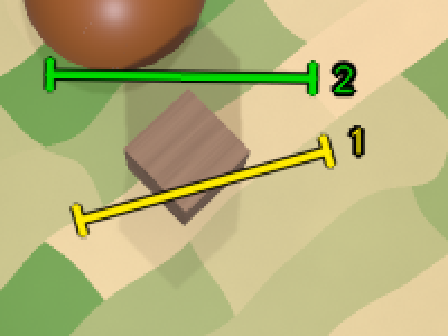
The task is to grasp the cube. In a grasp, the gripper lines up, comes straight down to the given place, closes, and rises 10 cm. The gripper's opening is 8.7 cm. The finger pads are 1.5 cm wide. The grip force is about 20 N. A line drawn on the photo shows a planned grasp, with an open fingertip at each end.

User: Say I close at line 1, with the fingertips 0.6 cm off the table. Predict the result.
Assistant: It's held firmly, and lifts cleanly.
